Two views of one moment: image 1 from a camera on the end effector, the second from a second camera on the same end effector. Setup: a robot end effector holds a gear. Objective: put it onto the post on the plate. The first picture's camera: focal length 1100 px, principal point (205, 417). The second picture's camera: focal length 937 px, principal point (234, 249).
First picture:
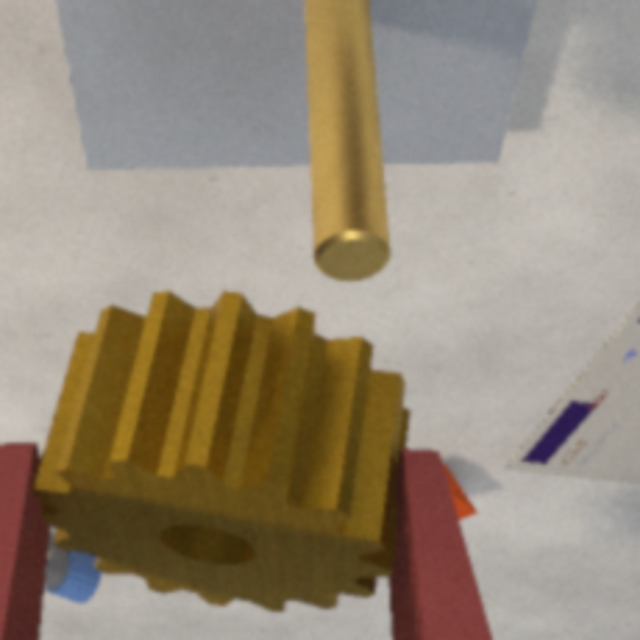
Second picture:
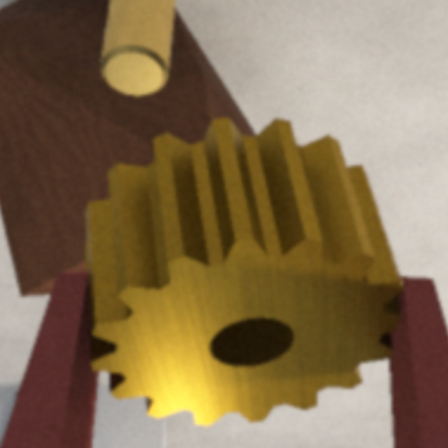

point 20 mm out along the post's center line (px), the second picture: (121, 179)
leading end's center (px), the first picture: (239, 390)
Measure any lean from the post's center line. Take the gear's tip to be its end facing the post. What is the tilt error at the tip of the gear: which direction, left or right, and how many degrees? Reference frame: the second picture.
Left, 9°
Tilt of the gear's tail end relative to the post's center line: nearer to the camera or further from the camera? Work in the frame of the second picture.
nearer
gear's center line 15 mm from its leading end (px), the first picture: (215, 509)
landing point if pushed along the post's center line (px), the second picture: (234, 99)
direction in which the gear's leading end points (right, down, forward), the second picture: [-0.14, -0.76, 0.64]
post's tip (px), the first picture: (352, 261)
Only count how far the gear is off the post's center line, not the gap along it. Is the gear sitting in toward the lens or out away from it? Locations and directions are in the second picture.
out
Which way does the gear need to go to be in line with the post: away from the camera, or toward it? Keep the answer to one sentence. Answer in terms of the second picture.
It needs to go toward the camera.
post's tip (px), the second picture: (133, 74)
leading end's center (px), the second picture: (230, 225)
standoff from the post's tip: 24 mm
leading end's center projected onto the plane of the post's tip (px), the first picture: (240, 233)
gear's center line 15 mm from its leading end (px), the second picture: (246, 315)
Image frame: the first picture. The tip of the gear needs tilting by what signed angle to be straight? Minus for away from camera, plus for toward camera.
-3°
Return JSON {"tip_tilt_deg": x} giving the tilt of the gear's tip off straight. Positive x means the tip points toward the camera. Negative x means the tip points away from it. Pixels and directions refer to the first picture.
{"tip_tilt_deg": 3}
